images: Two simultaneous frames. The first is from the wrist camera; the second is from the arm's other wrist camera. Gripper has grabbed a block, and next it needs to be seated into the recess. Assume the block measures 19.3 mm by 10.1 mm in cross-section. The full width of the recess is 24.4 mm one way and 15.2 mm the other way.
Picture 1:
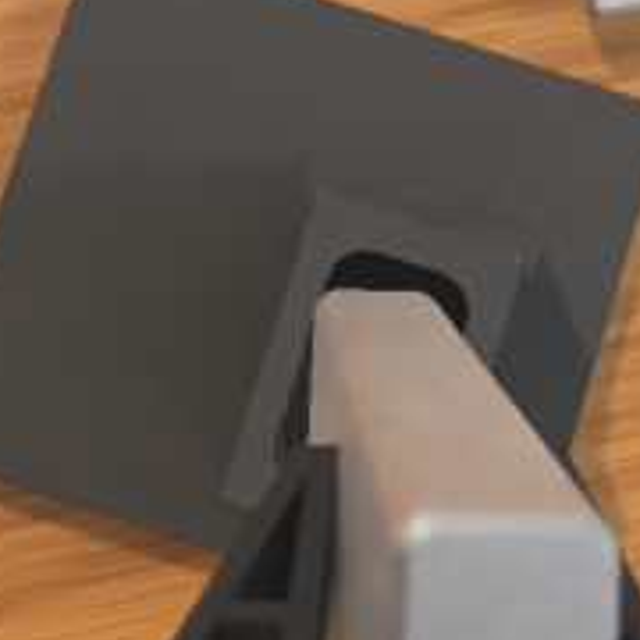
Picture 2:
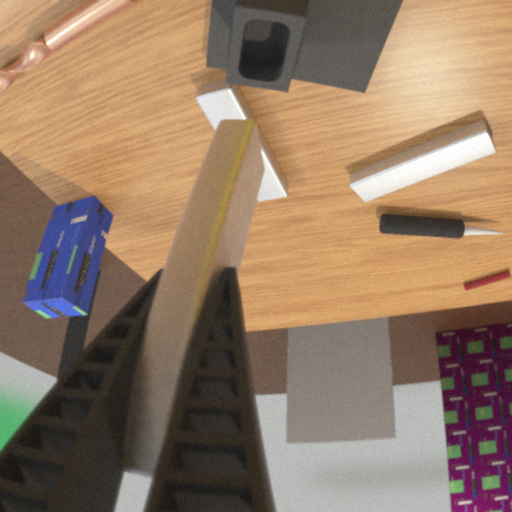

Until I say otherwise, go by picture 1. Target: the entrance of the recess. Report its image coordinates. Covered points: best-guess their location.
(371, 380)

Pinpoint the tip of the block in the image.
(371, 411)

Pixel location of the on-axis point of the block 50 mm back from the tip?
(430, 563)

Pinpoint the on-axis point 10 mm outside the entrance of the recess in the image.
(368, 392)

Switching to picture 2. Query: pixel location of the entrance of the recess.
(263, 51)

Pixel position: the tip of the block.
(243, 145)

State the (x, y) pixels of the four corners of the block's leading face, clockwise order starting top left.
(221, 119), (254, 119), (263, 169), (233, 169)

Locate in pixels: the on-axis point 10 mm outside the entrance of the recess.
(259, 68)

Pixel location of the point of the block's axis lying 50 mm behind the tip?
(191, 318)

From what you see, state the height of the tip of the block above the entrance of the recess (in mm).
42.6 mm

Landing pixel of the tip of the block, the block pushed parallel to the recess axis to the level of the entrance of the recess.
(260, 58)

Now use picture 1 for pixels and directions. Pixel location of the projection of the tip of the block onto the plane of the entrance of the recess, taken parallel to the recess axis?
(386, 356)

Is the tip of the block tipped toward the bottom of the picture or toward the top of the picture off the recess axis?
Up

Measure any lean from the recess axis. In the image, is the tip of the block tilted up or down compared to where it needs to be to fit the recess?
up

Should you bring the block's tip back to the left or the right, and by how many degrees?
The right, 5.9°

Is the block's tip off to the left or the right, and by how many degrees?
The left, 5.9°

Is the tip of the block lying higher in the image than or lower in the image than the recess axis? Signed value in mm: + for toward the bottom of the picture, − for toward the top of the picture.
-2.4

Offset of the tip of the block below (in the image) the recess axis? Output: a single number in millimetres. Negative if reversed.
-2.4

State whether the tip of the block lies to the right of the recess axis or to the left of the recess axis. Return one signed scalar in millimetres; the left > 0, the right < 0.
-1.4

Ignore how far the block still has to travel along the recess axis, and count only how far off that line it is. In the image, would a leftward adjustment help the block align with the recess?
Yes

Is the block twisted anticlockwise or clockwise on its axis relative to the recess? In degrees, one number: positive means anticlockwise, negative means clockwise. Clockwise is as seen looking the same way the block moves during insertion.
15.4

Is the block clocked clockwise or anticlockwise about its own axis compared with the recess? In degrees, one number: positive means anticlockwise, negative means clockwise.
15.4
